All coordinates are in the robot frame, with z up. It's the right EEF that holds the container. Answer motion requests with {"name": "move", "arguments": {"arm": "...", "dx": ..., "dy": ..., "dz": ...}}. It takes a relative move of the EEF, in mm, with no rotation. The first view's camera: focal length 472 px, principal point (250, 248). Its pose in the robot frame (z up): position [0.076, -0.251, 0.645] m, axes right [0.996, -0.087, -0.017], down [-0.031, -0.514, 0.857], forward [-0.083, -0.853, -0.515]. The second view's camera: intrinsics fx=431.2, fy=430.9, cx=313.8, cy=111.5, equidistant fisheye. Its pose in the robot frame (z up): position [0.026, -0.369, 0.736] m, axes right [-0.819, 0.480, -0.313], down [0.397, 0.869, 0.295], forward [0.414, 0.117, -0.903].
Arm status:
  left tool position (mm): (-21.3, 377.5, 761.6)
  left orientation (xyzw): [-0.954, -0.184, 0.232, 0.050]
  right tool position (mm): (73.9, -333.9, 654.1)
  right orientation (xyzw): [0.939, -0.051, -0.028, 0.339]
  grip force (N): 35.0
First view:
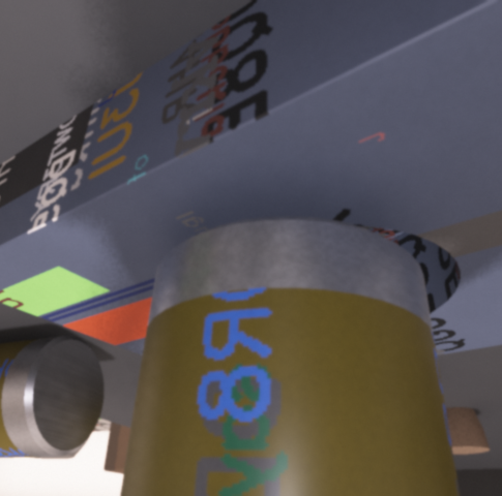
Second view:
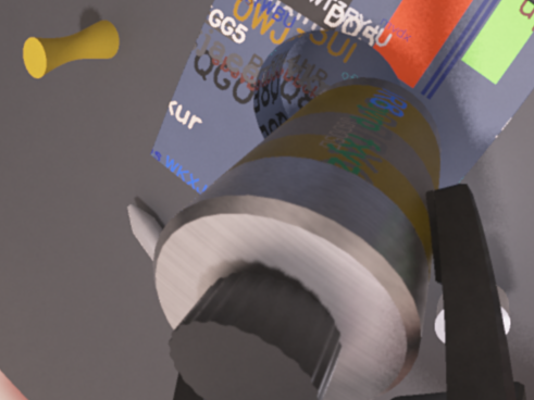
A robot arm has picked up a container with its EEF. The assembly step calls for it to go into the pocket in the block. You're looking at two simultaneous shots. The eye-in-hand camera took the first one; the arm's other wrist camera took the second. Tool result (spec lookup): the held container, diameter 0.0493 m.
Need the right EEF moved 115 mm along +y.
{"name": "move", "arguments": {"arm": "right", "dx": 0.0, "dy": 115.0, "dz": 0.0}}
